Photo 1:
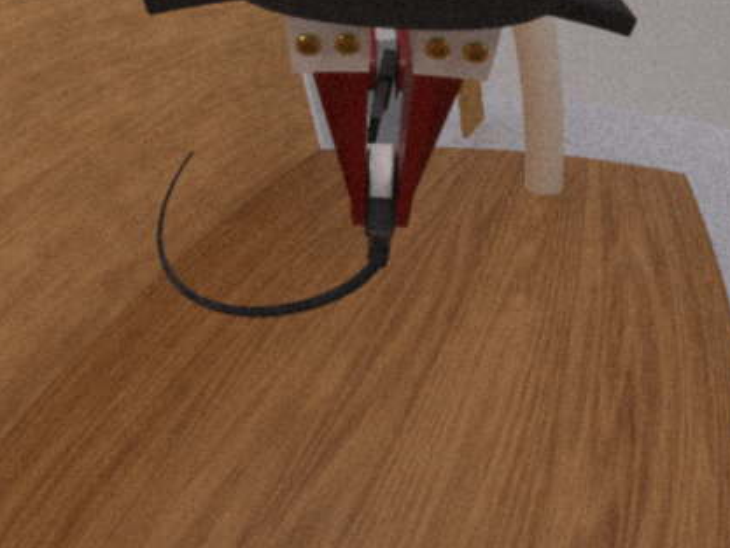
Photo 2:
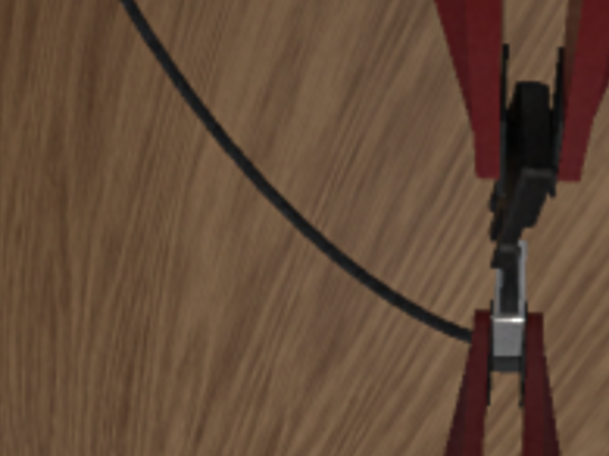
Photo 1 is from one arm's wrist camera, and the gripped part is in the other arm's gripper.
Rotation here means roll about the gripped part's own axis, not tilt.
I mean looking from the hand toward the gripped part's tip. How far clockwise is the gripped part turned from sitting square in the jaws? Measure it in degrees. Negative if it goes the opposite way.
-4
